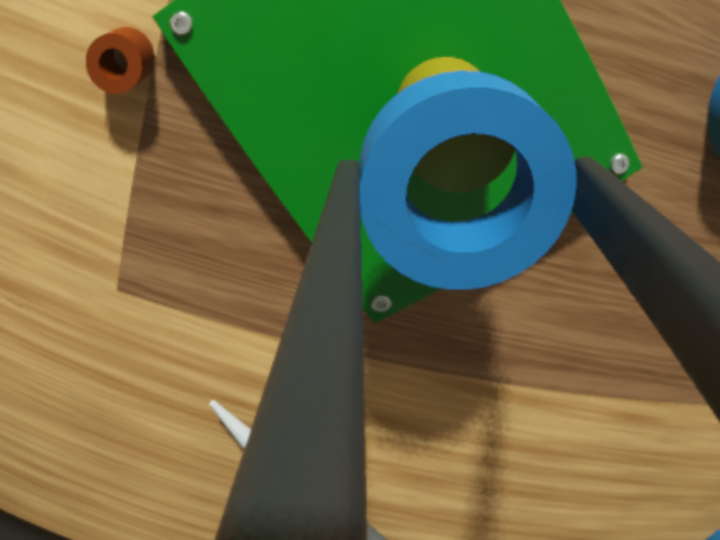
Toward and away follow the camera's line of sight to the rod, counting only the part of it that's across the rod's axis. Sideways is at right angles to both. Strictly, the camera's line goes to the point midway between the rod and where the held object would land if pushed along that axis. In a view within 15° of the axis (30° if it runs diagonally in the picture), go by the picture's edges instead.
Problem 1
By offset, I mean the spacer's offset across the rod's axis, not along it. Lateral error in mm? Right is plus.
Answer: -2.9 mm

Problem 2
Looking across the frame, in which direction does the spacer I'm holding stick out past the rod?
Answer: To the left.

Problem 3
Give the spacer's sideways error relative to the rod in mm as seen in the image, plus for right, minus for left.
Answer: -2.9 mm

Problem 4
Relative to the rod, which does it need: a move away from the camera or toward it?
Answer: toward

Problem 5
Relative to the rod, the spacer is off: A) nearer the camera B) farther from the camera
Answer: B
